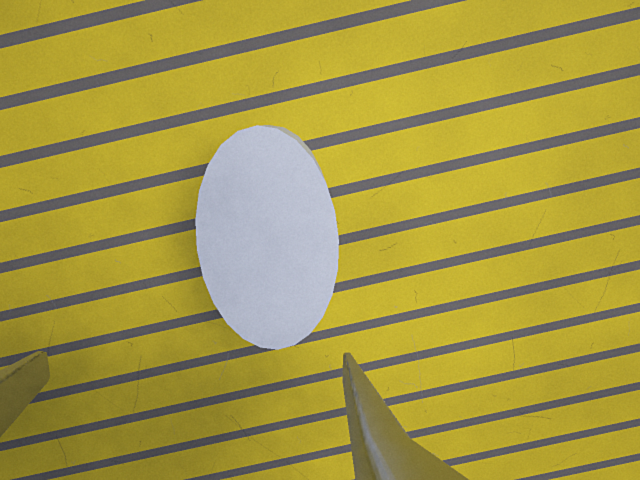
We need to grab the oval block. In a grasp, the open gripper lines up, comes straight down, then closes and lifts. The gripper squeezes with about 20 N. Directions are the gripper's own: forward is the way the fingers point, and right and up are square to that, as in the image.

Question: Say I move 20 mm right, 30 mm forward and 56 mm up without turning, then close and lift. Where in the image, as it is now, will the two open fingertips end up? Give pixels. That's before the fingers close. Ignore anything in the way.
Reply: (137, 171) and (399, 176)

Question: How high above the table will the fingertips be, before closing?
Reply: 13 mm

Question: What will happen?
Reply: It's held firmly, and lifts cleanly.

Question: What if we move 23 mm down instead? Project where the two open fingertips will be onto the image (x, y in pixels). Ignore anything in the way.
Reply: (58, 429) and (340, 429)

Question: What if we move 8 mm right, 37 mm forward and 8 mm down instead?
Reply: (125, 332) and (354, 334)

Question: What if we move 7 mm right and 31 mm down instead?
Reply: (83, 450) and (360, 449)
